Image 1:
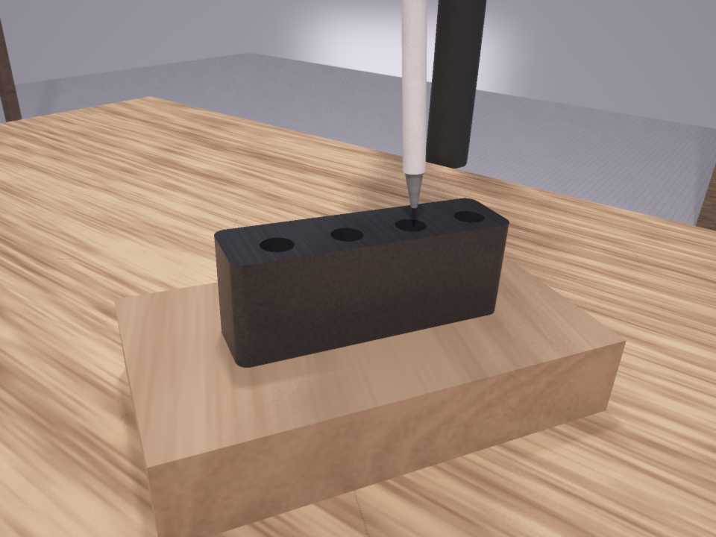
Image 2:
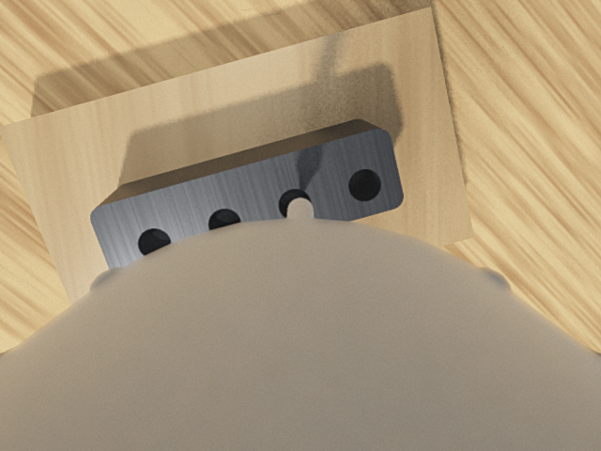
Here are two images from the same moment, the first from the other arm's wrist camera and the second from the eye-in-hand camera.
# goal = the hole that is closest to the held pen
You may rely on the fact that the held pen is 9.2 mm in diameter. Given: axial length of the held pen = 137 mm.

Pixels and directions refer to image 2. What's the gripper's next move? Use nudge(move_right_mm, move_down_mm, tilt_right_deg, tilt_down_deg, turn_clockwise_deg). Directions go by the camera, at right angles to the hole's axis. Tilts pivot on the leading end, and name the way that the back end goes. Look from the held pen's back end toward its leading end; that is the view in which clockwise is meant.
nudge(-2.1, 3.2, 5, 0, 0)
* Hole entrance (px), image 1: (410, 225)
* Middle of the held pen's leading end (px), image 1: (414, 218)
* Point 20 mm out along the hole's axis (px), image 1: (414, 179)
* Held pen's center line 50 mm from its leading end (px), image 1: (414, 97)
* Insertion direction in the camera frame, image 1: [-0.04, 0.88, 0.47]
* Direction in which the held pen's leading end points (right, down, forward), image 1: [0.04, 0.88, 0.48]
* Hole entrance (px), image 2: (294, 205)
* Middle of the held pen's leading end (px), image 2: (300, 198)
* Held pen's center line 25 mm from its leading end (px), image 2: (300, 213)
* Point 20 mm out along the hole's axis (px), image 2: (298, 217)
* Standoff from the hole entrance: 0.17 cm
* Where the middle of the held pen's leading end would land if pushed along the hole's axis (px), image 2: (300, 197)
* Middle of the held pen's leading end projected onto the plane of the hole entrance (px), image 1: (413, 222)

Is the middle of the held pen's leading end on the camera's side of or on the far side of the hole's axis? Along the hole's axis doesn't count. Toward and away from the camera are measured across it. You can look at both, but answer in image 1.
Far side

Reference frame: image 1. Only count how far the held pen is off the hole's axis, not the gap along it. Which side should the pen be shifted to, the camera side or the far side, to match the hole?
The camera side, 3.7 mm.
